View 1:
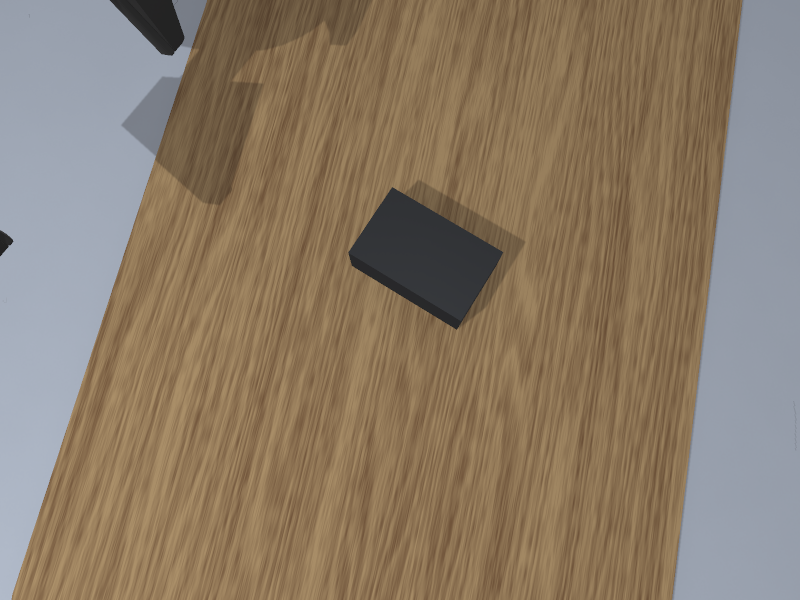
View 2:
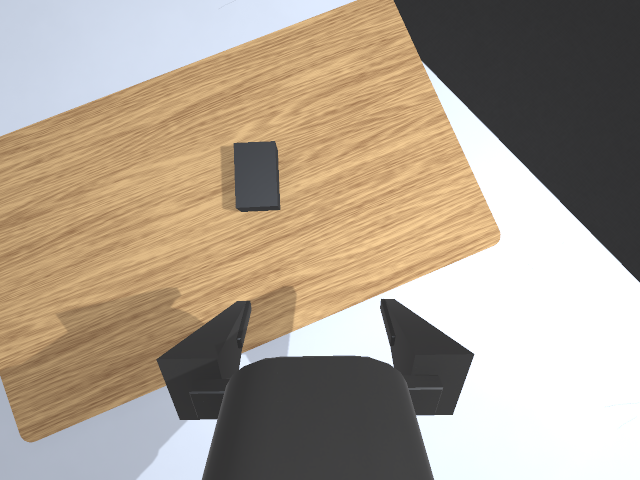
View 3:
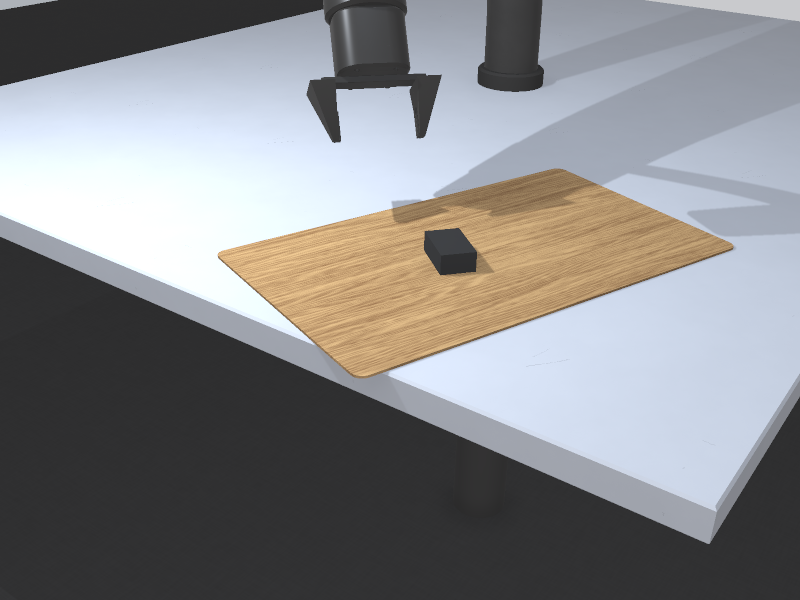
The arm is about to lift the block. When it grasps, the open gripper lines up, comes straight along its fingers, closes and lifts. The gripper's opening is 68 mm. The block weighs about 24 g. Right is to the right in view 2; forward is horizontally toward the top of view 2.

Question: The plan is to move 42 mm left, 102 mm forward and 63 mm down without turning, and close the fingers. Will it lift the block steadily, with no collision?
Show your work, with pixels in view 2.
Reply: Open fingertips: (213, 155) and (305, 154)
Their height above the table: 16 mm
Way in: clear.
The fingers overlap it by 5 mm from their tips.
Width at the pads: 30 mm
Once gripped, the pads press on it head-on.
Weight: about 24 g
Center of mass: (257, 177)
The pads can hold that.
Answer: Yes

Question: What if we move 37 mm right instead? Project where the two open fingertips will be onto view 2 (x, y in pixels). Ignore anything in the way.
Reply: (321, 304) and (449, 302)

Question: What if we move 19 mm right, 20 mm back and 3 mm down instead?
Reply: (287, 342) and (415, 340)

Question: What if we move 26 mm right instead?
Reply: (301, 304) and (430, 302)

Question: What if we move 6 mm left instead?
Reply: (240, 304) and (369, 302)

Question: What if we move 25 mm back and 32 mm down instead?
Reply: (260, 339) and (370, 337)

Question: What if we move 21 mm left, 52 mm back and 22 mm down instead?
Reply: (220, 391) and (337, 389)

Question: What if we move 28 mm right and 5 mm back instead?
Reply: (304, 313) and (432, 311)
